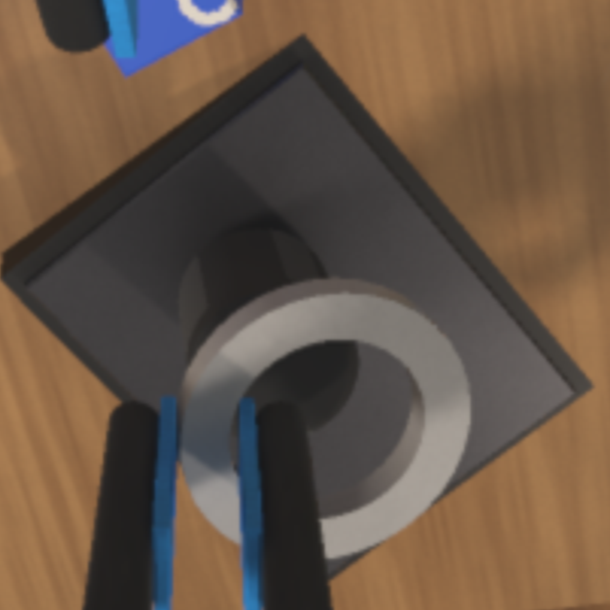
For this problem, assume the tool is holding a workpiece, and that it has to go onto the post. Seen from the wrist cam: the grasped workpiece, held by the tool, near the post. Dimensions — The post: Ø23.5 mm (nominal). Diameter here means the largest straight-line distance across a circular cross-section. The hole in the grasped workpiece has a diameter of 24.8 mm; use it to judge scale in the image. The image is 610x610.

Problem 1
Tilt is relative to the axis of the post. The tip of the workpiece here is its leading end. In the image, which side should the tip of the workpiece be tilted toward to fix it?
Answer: Right

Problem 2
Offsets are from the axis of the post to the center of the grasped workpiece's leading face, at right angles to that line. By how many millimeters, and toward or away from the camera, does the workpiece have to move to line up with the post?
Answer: 1 mm away from the camera.

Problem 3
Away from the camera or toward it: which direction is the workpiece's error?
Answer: Toward the camera.

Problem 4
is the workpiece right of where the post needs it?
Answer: yes

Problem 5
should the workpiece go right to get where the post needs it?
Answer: no

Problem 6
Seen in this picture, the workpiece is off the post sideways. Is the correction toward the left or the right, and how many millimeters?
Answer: Toward the left, 4 mm
